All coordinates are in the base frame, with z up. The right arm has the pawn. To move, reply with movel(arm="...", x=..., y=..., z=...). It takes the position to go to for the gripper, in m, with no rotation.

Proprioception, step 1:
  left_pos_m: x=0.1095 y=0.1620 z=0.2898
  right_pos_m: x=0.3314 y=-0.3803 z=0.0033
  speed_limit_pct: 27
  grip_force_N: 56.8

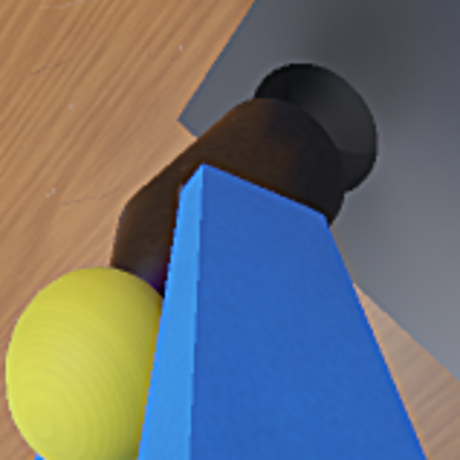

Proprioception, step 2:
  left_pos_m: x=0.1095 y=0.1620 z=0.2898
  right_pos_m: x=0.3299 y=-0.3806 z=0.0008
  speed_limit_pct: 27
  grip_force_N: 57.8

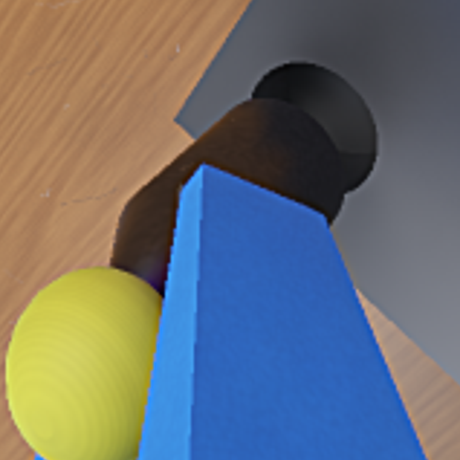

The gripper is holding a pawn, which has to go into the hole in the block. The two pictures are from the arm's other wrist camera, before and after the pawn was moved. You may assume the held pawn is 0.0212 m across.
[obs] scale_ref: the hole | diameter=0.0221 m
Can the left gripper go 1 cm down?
movel(arm="left", x=0.1095, y=0.1620, z=0.2798)
